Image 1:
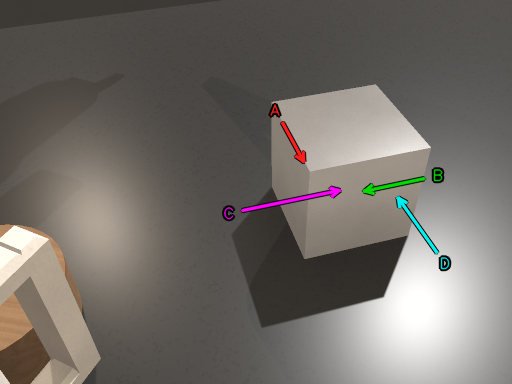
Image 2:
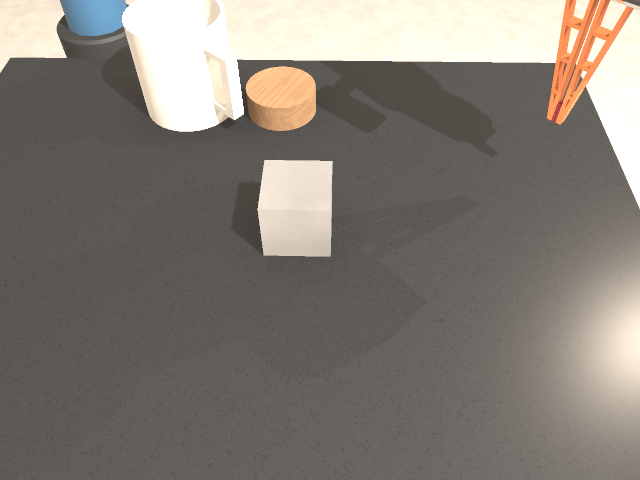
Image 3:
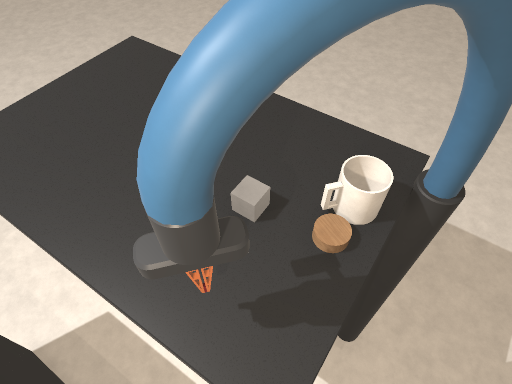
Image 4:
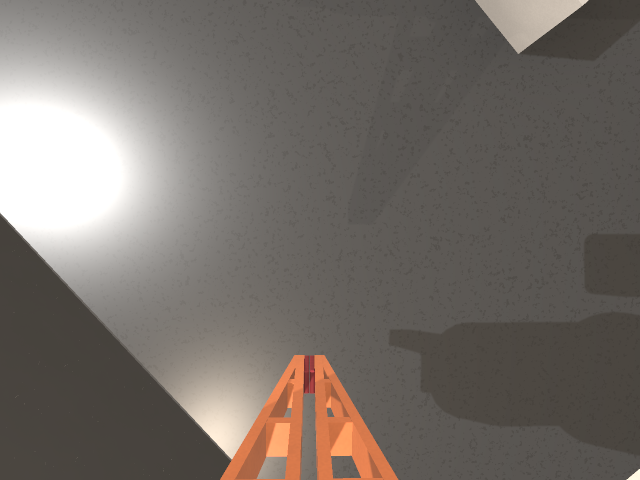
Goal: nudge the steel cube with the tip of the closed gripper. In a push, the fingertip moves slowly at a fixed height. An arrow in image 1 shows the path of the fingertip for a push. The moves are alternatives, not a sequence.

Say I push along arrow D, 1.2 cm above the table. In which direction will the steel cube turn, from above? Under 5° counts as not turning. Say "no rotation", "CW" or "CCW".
CCW

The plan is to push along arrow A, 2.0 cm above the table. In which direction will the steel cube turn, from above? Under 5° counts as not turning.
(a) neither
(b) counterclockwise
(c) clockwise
b

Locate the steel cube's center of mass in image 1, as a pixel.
[341, 169]
